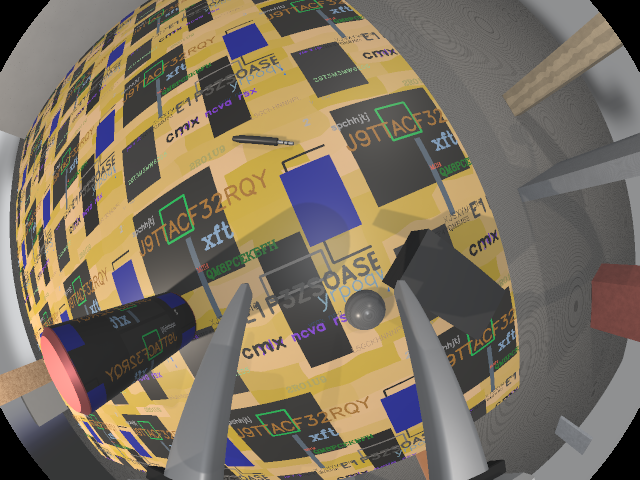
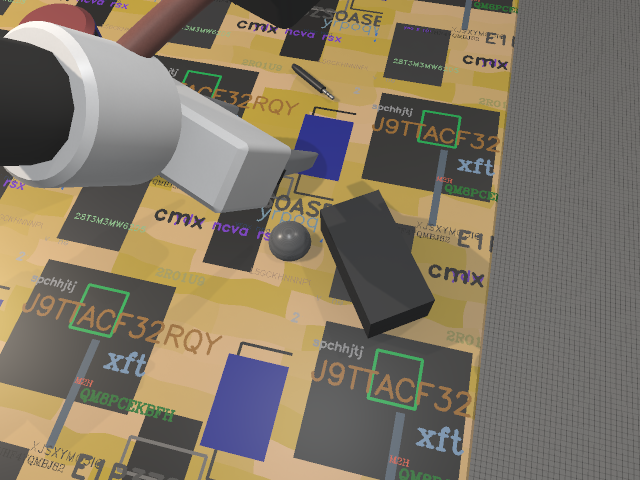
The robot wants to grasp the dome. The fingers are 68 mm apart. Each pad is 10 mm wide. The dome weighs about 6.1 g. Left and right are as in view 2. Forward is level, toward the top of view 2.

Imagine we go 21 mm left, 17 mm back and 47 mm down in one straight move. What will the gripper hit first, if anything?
Nothing
